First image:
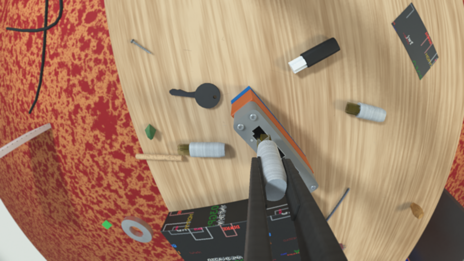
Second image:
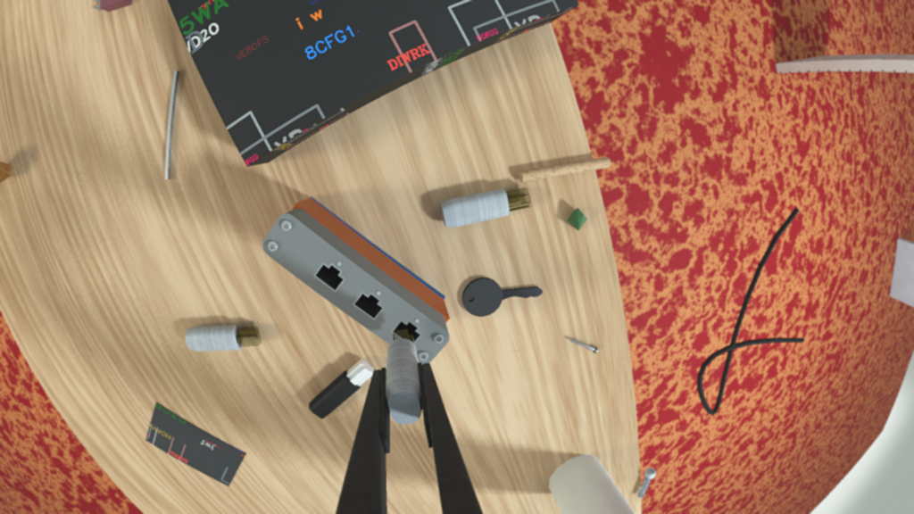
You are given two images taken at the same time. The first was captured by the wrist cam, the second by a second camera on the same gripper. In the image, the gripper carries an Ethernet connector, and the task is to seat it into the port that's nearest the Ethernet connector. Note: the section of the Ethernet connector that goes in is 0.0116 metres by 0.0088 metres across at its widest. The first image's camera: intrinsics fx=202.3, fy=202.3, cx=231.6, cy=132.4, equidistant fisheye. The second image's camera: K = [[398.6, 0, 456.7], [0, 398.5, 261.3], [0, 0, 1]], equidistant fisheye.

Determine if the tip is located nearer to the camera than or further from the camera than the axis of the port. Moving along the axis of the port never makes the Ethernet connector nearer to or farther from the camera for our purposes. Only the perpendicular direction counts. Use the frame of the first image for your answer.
further

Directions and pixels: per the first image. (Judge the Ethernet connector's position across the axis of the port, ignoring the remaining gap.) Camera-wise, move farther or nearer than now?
Nearer

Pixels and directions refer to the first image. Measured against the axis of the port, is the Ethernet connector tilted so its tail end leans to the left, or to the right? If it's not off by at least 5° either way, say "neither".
neither

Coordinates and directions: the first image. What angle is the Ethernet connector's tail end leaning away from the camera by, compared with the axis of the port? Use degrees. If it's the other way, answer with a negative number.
-1

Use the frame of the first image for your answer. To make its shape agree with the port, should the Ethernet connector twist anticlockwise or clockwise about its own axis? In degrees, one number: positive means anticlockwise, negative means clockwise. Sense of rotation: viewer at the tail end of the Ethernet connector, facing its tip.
44
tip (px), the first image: (264, 141)
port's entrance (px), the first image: (260, 133)
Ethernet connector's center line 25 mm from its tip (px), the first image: (268, 159)
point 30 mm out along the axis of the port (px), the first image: (264, 153)
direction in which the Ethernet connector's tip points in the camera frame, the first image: [0.04, -0.41, 0.91]
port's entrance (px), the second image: (406, 333)
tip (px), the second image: (402, 340)
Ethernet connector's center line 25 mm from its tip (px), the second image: (403, 366)
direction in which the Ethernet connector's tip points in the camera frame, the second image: [-0.14, -0.26, 0.96]
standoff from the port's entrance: 10.3 mm
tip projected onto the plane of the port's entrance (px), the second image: (402, 331)
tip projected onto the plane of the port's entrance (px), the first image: (262, 135)
